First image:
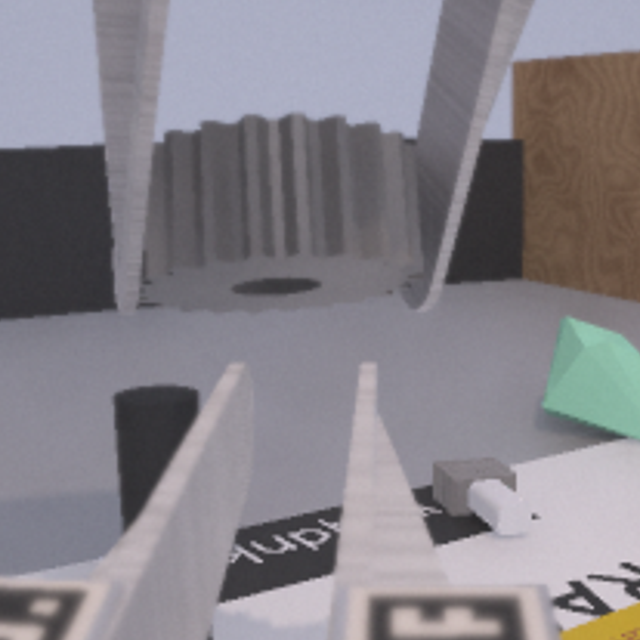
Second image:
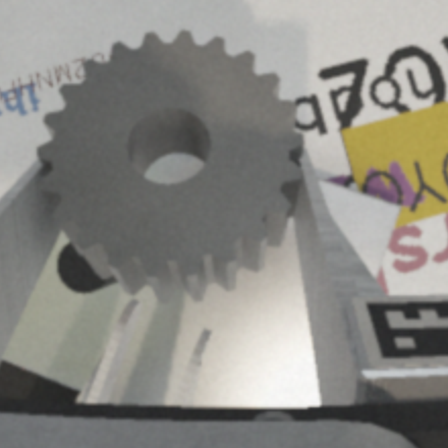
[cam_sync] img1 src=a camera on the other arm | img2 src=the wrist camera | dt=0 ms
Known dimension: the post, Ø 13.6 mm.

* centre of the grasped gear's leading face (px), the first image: [276, 287]
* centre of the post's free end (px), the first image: [156, 394]
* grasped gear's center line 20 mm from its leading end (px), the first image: [270, 178]
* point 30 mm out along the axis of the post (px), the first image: [148, 203]
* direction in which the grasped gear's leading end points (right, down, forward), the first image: [0.07, 0.99, -0.10]
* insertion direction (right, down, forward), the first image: [0.00, 0.98, 0.22]
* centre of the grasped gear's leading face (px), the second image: [177, 187]
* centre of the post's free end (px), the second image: [83, 266]
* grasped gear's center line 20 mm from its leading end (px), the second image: [170, 151]
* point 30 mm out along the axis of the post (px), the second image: [46, 274]
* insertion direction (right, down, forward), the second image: [0.05, 0.07, 1.00]
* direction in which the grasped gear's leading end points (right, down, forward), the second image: [0.00, 0.38, 0.92]
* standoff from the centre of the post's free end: 13.3 mm
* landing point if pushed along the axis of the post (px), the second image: [185, 189]
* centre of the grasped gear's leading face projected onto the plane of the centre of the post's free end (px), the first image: [277, 361]
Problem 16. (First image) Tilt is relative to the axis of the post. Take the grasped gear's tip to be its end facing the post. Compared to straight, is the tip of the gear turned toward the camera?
Yes
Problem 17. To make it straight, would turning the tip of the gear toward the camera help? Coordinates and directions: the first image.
No
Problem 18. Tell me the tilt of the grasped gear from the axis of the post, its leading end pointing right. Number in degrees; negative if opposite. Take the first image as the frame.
1
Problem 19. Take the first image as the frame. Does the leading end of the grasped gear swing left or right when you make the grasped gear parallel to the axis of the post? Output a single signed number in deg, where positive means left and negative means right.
1
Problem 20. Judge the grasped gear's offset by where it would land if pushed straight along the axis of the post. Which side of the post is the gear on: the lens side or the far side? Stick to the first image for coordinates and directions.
the far side
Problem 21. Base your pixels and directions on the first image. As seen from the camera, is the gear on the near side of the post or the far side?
far
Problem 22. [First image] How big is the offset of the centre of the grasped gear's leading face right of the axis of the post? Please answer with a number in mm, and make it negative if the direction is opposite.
20.6
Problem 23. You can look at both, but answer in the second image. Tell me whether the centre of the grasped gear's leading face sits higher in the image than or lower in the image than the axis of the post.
higher
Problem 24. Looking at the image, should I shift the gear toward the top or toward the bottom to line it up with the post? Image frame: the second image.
Shift it toward the bottom of the image.
